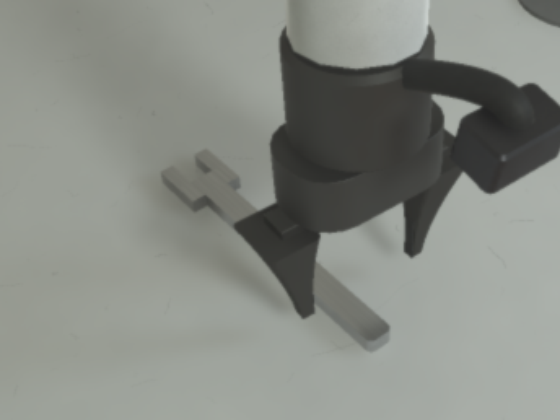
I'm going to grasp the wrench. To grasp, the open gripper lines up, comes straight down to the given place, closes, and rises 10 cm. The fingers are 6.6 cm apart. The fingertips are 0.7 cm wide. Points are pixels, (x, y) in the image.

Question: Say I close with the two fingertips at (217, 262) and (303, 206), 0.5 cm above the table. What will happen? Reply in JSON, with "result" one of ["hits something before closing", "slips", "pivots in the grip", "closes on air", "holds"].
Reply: {"result": "holds"}
